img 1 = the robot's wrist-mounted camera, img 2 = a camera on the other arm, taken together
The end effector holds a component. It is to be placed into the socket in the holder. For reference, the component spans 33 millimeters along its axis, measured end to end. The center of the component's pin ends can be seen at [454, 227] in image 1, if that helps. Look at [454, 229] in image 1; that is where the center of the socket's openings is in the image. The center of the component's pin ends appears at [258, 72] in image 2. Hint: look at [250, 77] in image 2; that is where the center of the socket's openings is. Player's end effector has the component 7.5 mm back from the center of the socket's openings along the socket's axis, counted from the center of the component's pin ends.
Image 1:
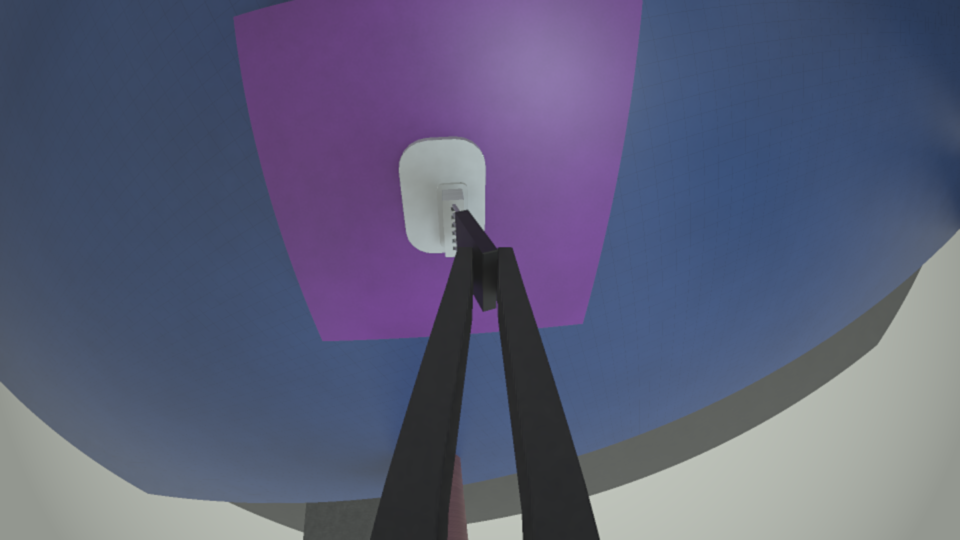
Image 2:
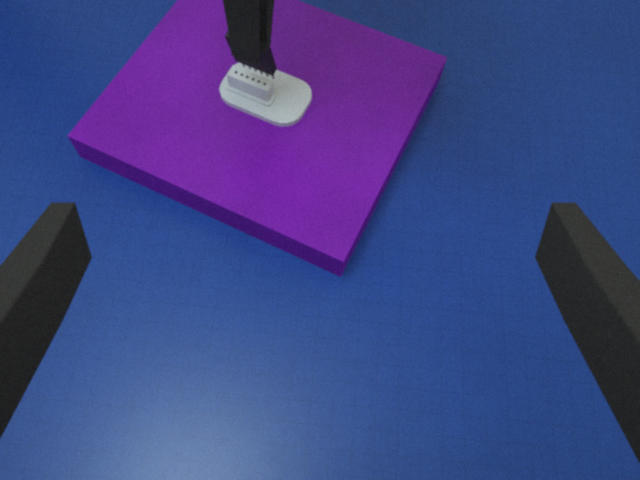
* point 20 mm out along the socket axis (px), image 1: [457, 261]
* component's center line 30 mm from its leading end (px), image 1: [486, 277]
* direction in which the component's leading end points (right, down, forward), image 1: [-0.37, -0.57, 0.73]
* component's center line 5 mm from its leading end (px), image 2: [257, 67]
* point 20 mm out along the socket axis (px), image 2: [247, 51]
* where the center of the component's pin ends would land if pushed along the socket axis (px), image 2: [259, 81]
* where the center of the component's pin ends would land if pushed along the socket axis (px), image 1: [453, 216]

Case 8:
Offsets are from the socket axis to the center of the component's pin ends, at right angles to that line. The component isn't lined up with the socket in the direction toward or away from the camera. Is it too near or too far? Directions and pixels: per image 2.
Too near

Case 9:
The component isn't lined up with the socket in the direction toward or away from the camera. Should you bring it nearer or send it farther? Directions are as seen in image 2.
Farther

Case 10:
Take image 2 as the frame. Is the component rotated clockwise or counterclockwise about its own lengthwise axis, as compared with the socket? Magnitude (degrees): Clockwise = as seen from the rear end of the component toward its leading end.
counterclockwise, 1°

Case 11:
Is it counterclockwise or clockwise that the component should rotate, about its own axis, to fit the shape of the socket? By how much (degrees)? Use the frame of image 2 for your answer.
clockwise, 1°

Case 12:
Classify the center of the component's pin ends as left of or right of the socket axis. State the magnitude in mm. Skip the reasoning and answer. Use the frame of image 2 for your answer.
right, 5 mm

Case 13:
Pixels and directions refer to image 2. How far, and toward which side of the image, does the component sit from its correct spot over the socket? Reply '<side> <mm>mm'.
right 5mm

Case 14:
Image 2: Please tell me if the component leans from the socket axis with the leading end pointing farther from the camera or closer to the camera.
farther

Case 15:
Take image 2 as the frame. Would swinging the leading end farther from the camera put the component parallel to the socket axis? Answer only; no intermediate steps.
no

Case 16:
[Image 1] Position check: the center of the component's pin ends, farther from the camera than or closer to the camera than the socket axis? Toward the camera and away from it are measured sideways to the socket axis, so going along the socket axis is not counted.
closer

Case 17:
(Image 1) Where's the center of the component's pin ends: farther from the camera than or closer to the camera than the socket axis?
closer
